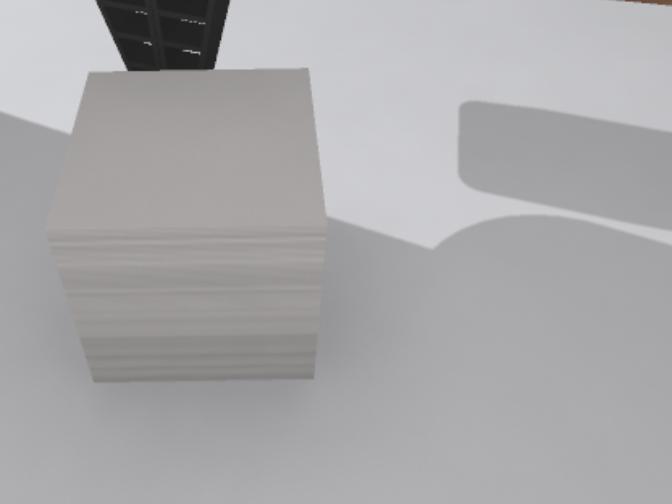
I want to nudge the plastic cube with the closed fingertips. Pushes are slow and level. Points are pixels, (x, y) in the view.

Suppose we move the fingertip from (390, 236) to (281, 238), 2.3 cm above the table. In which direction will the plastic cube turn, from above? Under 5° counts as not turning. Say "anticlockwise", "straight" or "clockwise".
straight
